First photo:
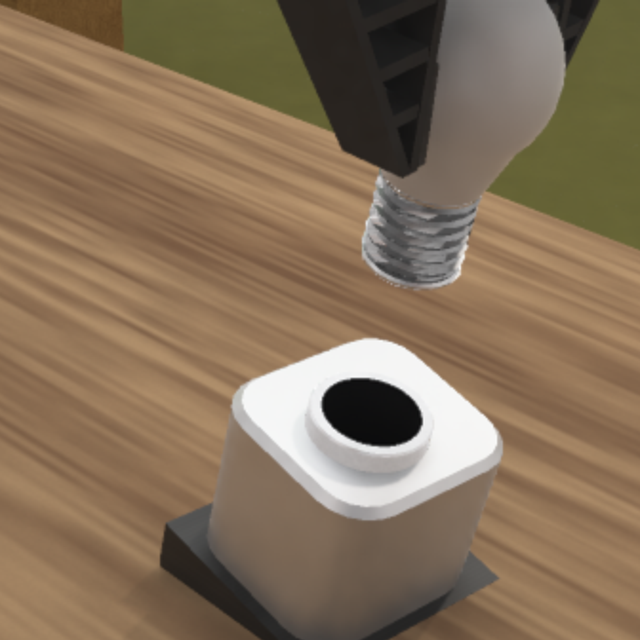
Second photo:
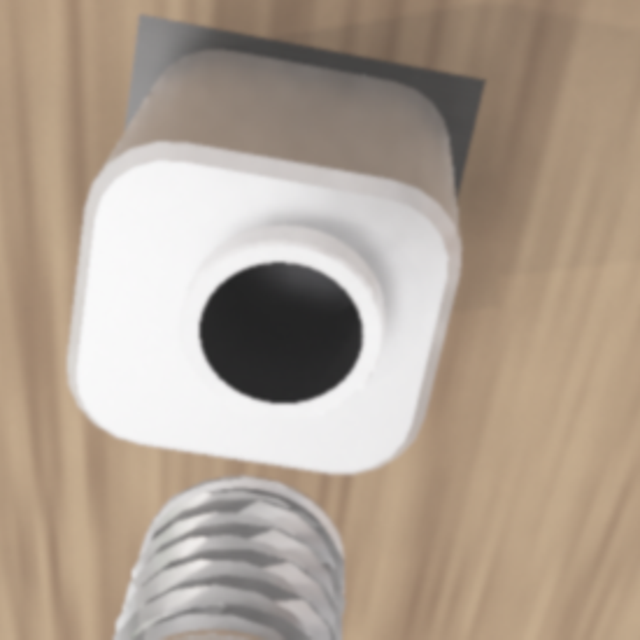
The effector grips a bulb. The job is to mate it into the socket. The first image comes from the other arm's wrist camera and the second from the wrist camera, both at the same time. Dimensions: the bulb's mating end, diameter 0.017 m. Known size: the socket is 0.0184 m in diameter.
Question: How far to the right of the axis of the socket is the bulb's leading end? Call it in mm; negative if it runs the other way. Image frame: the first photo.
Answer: -0.5
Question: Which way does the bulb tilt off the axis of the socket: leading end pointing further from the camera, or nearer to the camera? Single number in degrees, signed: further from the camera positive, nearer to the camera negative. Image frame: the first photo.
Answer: 0
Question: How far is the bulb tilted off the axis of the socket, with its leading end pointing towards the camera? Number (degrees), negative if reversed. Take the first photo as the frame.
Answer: 0
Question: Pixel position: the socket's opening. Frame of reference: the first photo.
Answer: [372, 411]
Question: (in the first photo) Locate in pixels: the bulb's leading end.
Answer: [409, 261]
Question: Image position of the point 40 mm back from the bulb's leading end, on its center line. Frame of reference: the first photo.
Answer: [468, 41]
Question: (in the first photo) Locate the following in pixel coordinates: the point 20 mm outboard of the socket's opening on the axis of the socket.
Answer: [396, 323]
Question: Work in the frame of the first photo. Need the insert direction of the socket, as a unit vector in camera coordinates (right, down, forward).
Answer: [-0.23, 0.70, 0.67]
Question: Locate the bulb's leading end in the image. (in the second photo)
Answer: [245, 553]
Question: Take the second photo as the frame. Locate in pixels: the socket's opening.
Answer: [281, 334]
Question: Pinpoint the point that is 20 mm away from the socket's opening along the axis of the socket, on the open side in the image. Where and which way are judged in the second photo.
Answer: [260, 450]
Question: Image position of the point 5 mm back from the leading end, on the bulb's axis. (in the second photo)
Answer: [237, 598]
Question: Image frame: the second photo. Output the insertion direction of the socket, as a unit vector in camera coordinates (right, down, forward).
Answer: [-0.03, -0.34, 0.94]
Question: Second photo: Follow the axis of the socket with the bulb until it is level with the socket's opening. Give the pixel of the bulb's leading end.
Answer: [283, 338]
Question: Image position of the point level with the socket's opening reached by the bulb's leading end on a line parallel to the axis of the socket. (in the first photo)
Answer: [369, 410]
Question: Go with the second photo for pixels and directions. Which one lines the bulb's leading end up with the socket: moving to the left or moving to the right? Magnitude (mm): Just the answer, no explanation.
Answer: Left, 0.3 mm
